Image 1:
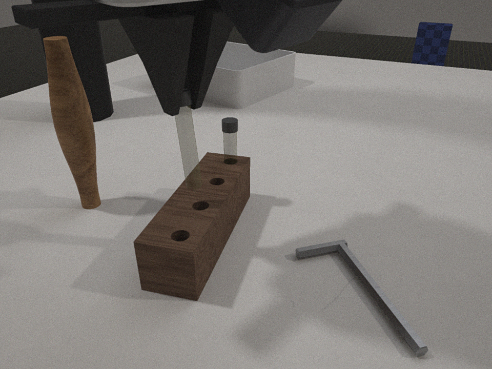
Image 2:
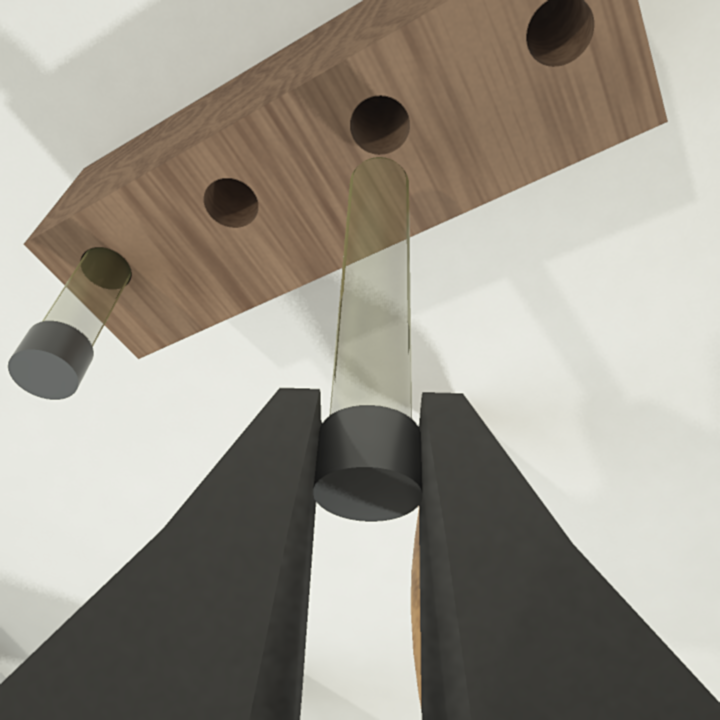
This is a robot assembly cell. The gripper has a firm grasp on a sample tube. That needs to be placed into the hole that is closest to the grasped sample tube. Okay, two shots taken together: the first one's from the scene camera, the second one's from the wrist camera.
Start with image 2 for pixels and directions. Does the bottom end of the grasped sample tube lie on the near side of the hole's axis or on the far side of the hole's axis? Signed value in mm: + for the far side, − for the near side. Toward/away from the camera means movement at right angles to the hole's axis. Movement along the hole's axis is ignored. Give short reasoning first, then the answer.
Image 2: tip at (379,180), hole at (379,125)
Image 1: tip at (194,186), hole at (200,205)
Let g be the gap along the axis, d the offset away from image 2's camera, and s the offset to the right in image 2
s ≈ 0.2 mm
In image 2 it looks 7.6 mm out along the axis: 0.37 g + 0.93 d = 7.6
In image 1 it looks 10.5 mm out along the axis: 0.85 g + 0.42 d - 0.33 s = 10.5
Solving: g = 10.4 mm, d = 4.0 mm
Answer: 4.0

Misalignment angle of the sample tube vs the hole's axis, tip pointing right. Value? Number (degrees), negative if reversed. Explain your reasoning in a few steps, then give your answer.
Tip at (379,180)
50 mm back along its center line: (368,477)
If it were straight, that would be at (372,434)
The difference has a component of 3.3 px left
At about 10.76 px/mm, that's 3.3 / 10.76 = 0.3 mm
Its back end leans asin(0.3 / 50) = 0° that way
Answer: 0

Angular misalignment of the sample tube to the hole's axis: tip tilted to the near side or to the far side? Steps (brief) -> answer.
If it were straight, the sample tube would be seen about 26° from end-on
It's seen about 34° from end-on
Its back end leans 34 - 26 = 8° to the far side, so its tip points to the near side
Answer: near side
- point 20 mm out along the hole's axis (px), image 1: (198,173)
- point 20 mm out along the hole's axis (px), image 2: (378,185)
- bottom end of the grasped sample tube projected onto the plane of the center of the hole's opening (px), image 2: (380,150)
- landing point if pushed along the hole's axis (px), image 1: (195,203)
